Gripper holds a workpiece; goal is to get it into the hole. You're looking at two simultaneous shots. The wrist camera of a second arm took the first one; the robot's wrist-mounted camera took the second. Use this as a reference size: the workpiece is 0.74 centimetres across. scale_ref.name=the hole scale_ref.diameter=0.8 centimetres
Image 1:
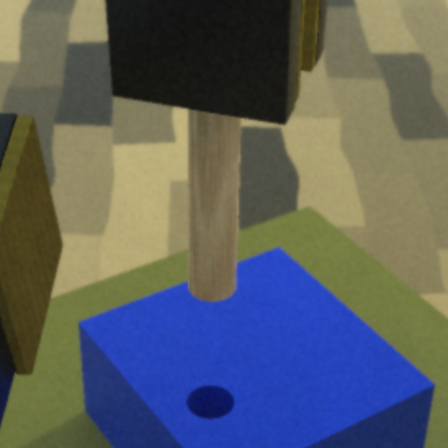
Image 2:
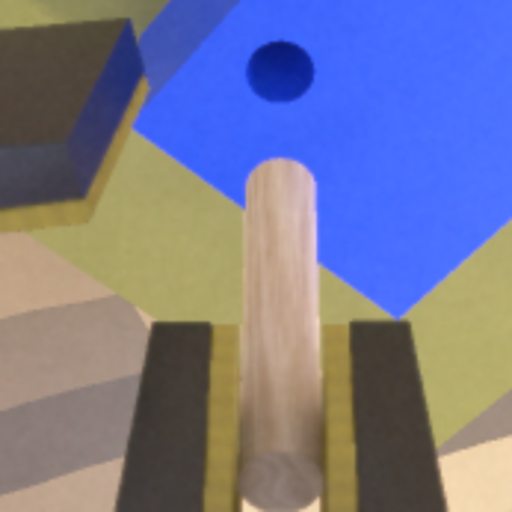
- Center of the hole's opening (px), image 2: [280, 72]
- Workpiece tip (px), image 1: [212, 286]
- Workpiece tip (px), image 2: [280, 188]
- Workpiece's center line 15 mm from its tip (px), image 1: [213, 205]
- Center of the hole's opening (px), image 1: [210, 401]
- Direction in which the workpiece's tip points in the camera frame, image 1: [-0.05, 0.81, 0.59]
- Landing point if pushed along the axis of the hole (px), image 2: [280, 72]
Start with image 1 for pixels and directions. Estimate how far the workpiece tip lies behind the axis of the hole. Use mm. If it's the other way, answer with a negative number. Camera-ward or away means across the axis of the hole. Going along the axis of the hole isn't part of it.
0.0
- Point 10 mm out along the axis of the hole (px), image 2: [280, 117]
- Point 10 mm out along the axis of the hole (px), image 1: [211, 356]
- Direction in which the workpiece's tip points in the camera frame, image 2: [0.03, -0.70, 0.71]
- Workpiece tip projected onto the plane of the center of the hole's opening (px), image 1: [210, 401]
